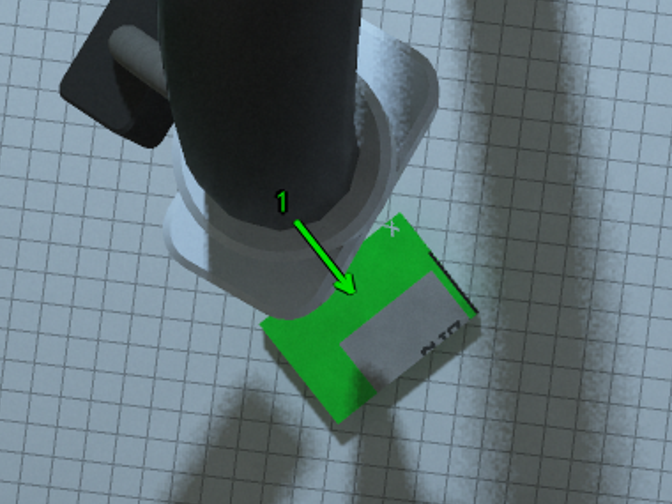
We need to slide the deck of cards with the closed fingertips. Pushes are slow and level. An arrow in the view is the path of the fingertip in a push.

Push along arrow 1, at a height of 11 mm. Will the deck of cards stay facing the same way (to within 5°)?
Yes
